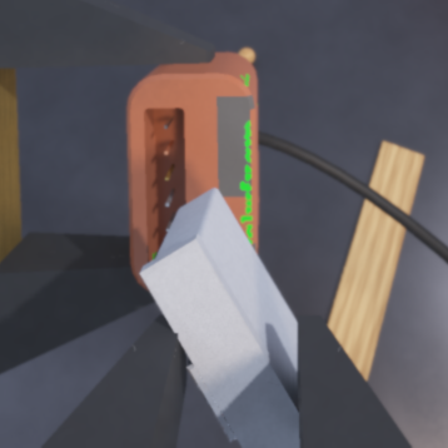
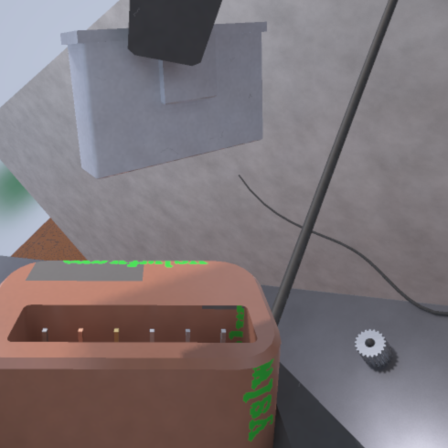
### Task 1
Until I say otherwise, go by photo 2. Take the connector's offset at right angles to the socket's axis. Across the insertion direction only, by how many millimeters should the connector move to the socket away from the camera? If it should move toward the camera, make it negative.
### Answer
-19.7 mm
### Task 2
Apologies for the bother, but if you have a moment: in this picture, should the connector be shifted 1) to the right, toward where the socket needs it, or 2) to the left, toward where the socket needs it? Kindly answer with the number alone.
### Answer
2
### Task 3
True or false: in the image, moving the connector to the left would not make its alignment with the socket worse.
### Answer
True
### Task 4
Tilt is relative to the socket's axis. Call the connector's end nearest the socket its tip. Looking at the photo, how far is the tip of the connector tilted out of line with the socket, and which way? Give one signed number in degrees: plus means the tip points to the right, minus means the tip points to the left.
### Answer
4°
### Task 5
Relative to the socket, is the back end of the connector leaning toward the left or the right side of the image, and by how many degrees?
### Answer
Toward the left side, 4 degrees
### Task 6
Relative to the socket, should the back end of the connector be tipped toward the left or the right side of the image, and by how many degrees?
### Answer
Toward the right side, 4 degrees
